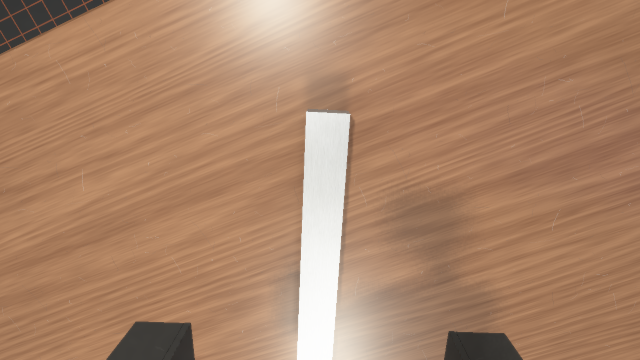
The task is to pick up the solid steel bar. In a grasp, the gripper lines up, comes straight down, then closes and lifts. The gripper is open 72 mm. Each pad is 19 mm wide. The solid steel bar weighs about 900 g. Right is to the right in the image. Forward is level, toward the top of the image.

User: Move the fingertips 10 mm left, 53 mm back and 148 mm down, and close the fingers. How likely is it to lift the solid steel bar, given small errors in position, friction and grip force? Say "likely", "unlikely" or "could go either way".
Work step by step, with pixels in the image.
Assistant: Open fingertips: (261, 254) and (357, 257)
Their height above the table: 8 mm
Way in: clear.
The fingers overlap it by 13 mm from their tips.
Width at the pads: 27 mm
Once gripped, the pads press on it head-on.
Weight: about 900 g
Center of mass: (320, 247), 9 mm horizontally from the middle of where it's gripped
The pads can hold that.
Answer: likely
